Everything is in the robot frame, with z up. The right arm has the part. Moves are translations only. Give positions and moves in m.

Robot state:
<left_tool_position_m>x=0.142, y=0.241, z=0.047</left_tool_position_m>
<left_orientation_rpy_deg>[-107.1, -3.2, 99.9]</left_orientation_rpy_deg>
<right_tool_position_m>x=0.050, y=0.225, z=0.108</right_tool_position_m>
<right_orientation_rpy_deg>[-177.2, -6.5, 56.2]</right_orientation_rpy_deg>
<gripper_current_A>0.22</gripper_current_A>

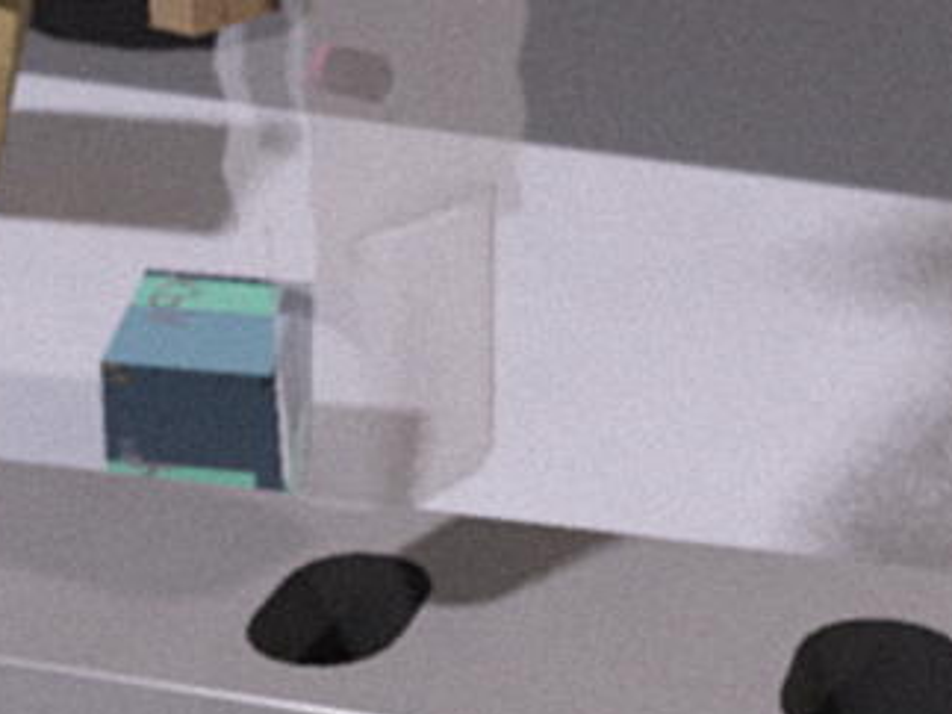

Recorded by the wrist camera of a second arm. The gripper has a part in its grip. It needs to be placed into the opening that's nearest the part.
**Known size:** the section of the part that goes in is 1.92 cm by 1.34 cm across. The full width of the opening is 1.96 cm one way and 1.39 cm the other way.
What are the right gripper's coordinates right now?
x=0.050, y=0.225, z=0.108
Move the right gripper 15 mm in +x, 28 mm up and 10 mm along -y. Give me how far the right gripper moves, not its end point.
x=0.015, y=-0.010, z=0.028
